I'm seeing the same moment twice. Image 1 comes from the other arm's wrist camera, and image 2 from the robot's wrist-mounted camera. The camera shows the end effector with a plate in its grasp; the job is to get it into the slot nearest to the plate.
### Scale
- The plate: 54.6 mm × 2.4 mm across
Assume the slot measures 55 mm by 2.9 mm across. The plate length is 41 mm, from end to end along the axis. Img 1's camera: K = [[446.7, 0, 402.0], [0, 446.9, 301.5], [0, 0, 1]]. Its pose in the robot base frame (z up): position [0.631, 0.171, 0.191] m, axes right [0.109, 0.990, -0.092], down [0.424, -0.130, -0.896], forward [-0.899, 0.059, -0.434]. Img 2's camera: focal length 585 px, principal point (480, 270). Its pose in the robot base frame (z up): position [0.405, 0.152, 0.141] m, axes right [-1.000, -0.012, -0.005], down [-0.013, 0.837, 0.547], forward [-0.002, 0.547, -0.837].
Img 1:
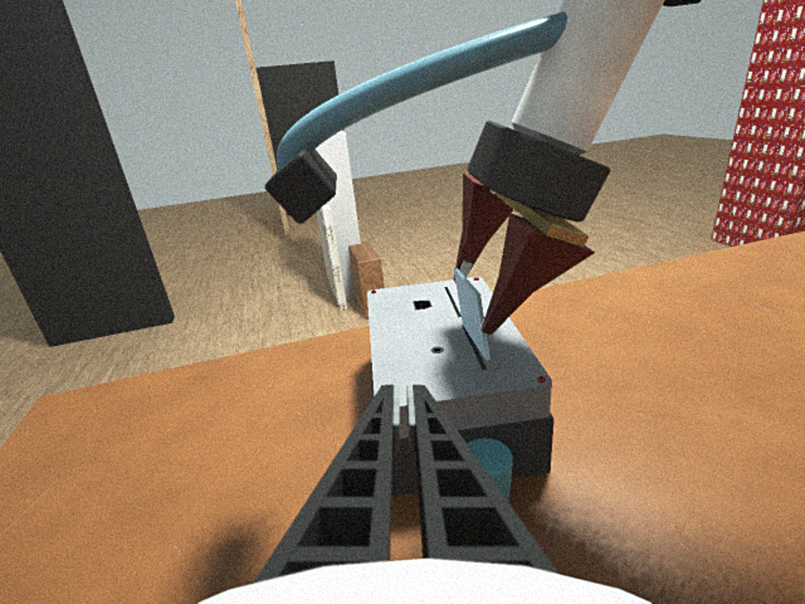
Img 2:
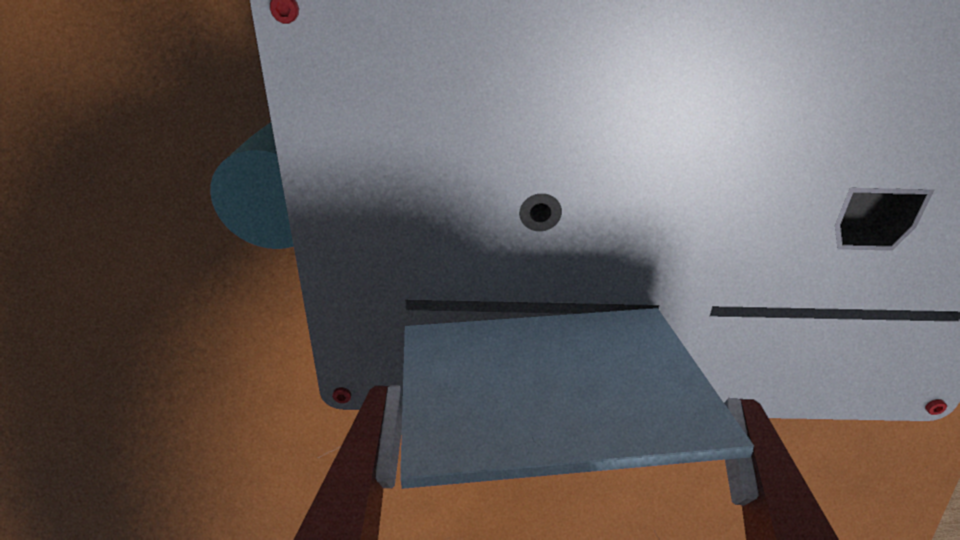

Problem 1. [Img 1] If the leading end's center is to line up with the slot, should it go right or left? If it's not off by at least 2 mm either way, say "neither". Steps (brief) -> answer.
Leading end at (475, 340), slot at (473, 345)
Gap along the axis ≈ 3.0 mm
Pushed straight in, it lands at (475, 344)
Its miss has a component of 2.1 px right
Scale that way ≈ 1.6 px/mm
Offset = 2.1 / 1.6 = 1.3 mm
Answer: neither
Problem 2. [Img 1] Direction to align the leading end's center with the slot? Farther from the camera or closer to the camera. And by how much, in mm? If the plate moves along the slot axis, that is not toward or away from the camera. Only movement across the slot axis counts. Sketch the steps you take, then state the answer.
Img 1: leading end at (475, 340), slot at (473, 345)
Img 2: leading end at (533, 321), slot at (532, 307)
Let g be the gap along the axis, d the offset away from img 1's camera, and s the offset to the right in img 1
s ≈ 1.3 mm
In img 1 it looks 2.8 mm out along the axis: 0.85 g + 0.53 d = 2.8
In img 2 it looks -0.1 mm across the axis (right is positive): 0.92 d - 0.38 s = -0.1
Solving: g = 3.0 mm, d = 0.4 mm
Answer: Closer, 0.4 mm
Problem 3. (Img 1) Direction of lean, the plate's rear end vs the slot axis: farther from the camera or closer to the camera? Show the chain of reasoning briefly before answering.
If it were straight, the plate would be seen about 59° from end-on
It's seen about 63° from end-on
Its rear end leans 63 - 59 = 4° farther from the camera, so its leading end points closer to the camera
Answer: Farther
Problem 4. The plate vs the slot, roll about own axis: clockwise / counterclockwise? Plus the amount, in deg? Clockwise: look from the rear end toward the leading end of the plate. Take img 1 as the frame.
Counterclockwise, 2°
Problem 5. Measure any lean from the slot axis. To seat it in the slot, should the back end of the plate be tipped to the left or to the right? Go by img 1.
right
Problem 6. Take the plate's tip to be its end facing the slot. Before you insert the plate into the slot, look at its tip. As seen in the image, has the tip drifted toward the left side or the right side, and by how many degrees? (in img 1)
The right side, 7 degrees
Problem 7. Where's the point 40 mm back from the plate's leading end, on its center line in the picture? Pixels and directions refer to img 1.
(466, 281)
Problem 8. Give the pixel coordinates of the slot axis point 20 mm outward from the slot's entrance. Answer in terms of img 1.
(472, 317)
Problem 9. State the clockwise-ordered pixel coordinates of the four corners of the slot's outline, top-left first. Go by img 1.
(461, 325), (465, 324), (487, 369), (482, 370)
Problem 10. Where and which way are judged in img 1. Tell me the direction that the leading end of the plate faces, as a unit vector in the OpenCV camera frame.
[0.20, 0.92, 0.35]
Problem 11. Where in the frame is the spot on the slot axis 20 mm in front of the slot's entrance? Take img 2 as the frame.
(539, 371)
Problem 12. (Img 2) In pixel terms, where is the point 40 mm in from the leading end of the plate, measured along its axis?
(579, 461)
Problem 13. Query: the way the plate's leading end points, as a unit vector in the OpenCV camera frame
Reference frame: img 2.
[-0.10, -0.46, 0.88]
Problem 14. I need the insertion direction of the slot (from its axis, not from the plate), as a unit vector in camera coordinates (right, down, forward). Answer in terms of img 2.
[0.00, -0.55, 0.84]
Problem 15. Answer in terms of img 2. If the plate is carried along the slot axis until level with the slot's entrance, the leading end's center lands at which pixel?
(532, 312)
